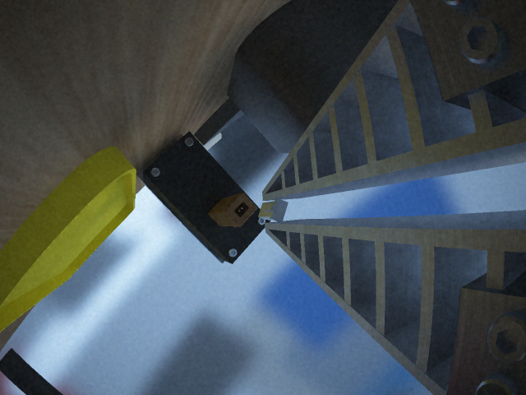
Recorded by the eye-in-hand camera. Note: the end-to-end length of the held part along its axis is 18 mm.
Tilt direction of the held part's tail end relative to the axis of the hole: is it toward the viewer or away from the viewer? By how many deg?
5 degrees toward
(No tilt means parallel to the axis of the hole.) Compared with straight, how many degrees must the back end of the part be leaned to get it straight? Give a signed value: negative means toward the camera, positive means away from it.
+5°
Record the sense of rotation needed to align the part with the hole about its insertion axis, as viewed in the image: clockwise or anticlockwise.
clockwise
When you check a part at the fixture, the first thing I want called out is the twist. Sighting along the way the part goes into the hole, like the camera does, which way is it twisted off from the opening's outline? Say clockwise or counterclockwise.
counterclockwise
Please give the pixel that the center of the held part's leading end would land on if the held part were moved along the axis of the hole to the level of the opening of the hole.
(248, 212)
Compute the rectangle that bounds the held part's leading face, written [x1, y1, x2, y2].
[257, 202, 271, 220]
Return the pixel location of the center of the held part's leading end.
(264, 211)
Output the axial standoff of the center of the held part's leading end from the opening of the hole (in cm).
1.96
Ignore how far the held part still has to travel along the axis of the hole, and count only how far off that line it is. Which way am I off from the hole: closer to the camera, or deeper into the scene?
Deeper into the scene.
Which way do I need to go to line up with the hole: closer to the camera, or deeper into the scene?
Closer to the camera.
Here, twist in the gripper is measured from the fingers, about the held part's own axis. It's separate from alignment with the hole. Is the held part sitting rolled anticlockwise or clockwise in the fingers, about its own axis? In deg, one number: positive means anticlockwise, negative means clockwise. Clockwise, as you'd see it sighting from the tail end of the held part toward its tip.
-23
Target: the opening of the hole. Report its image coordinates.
(241, 209)
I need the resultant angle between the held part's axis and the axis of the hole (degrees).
5
